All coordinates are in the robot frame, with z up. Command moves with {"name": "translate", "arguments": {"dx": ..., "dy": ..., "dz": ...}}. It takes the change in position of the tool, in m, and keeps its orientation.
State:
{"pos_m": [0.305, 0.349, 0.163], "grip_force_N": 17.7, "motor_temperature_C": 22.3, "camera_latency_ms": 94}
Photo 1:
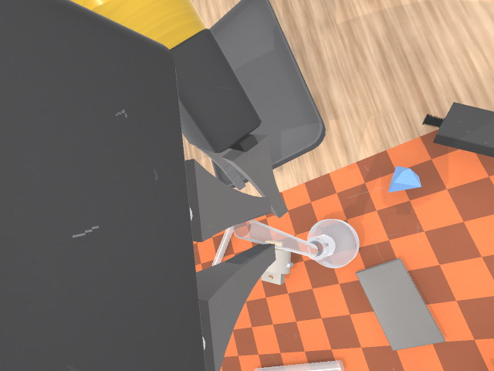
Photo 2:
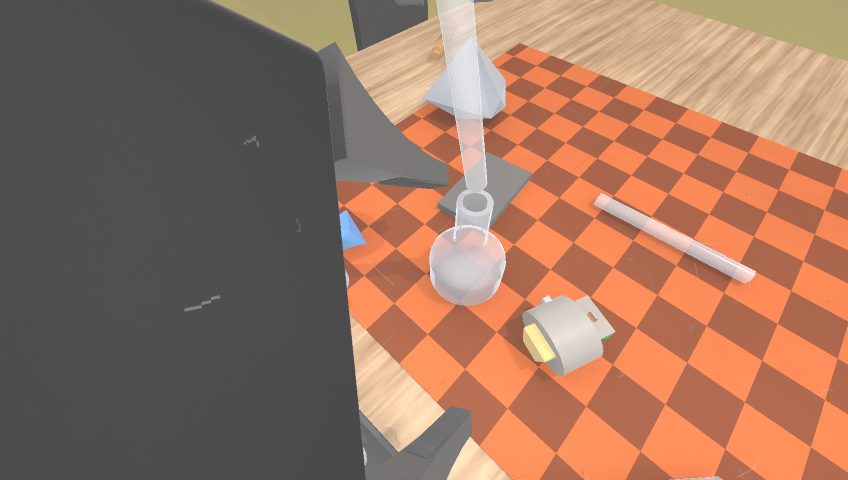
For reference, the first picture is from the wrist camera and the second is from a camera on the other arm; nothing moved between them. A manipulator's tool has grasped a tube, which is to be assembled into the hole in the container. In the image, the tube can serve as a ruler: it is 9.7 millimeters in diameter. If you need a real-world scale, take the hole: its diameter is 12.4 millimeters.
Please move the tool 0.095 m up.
{"name": "translate", "arguments": {"dx": 0.000, "dy": 0.000, "dz": 0.095}}
